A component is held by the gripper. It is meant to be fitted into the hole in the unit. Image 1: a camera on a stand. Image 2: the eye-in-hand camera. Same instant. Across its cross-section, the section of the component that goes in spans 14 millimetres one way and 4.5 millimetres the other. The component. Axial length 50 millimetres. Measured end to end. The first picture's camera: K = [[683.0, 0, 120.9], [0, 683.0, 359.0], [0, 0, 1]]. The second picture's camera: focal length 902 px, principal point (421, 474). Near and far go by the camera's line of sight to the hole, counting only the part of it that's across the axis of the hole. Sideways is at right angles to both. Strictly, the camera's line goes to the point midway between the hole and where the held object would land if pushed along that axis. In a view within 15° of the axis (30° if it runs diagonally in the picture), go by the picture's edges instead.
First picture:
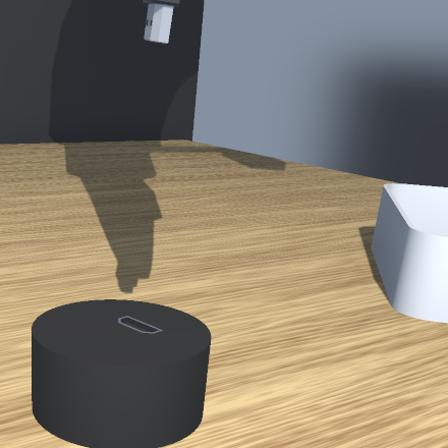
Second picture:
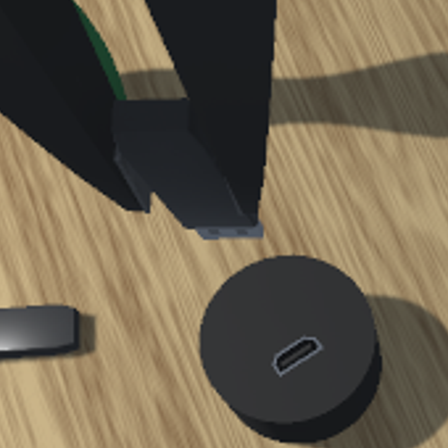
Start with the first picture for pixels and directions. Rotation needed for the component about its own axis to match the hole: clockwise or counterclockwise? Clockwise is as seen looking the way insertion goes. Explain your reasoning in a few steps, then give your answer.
Across its tip, its midline runs from (146, 40) to (162, 42)
Matched to the hole, that would run from (149, 40) to (160, 42)
So it's rolled about 35° clockwise
Answer: Counterclockwise
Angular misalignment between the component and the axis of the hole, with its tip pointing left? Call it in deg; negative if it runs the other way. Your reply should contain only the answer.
5
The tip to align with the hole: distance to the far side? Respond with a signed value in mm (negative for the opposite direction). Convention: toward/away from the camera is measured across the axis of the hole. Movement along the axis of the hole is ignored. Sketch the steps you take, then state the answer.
The first picture: tip at (154, 41), hole at (137, 325)
The second picture: tip at (233, 229), hole at (295, 353)
Let g be the gap along the axis, d the offset away from the first picture's camera, and s the offset to the right in the first picture
s ≈ 0.0 mm
In the first picture it looks 77.0 mm out along the axis: 0.93 g + 0.36 d = 77.0
In the second picture it looks 0.0 mm across the axis (right is positive): 0.78 d - 0.62 s = 0.0
Solving: g = 82.8 mm, d = 0.0 mm
Answer: 0.0
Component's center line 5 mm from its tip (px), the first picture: (157, 21)
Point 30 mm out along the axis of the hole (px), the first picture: (143, 232)
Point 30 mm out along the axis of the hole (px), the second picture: (277, 317)
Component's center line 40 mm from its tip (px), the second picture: (170, 142)
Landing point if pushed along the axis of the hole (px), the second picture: (295, 354)
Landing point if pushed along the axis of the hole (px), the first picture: (137, 325)
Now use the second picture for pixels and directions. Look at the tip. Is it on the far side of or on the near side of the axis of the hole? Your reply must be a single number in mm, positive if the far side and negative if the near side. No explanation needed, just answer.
0.0
